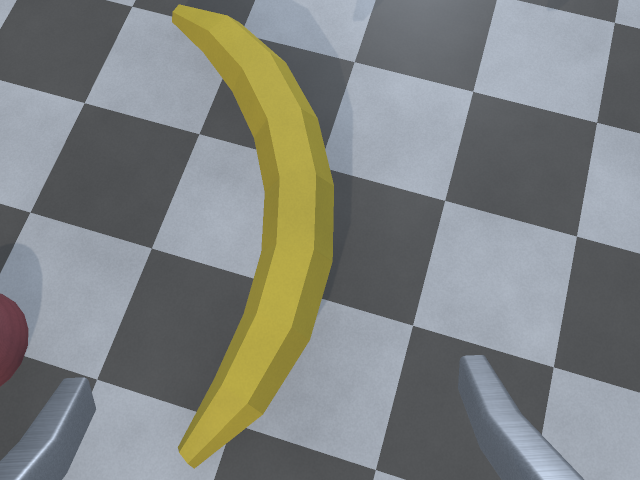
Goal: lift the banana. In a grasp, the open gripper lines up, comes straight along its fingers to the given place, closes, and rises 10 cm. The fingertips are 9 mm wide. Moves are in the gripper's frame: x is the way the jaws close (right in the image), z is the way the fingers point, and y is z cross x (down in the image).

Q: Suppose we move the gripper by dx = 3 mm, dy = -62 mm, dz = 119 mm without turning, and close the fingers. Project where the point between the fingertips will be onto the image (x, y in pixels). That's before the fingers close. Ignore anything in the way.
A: [284, 8]

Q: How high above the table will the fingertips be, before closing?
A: 63 mm

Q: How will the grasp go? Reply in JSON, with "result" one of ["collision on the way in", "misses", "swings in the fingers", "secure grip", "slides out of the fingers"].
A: {"result": "misses"}
